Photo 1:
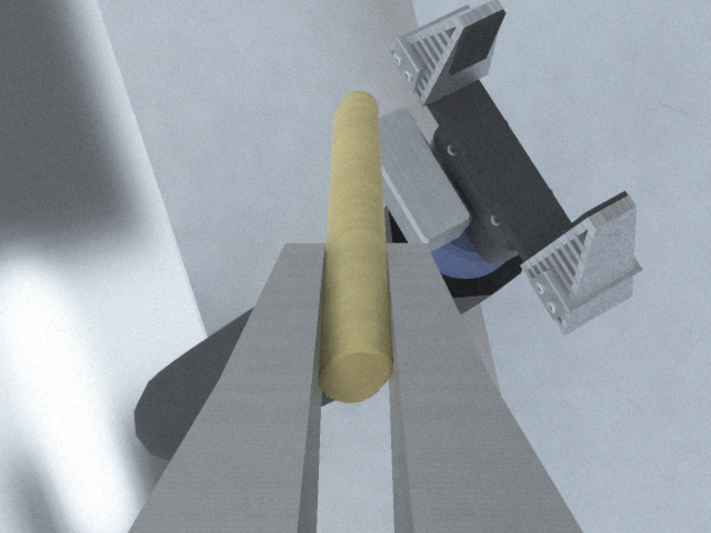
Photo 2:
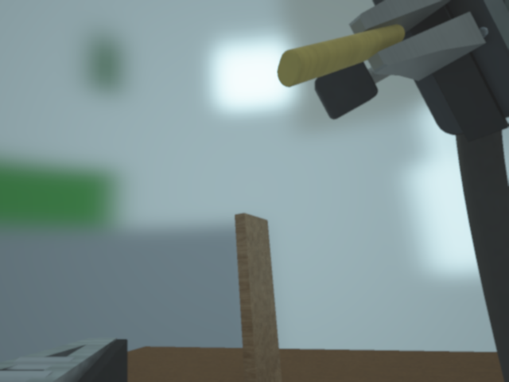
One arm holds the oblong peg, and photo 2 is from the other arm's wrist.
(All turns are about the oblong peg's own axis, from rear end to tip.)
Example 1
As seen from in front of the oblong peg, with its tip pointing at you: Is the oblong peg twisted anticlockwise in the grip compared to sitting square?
yes
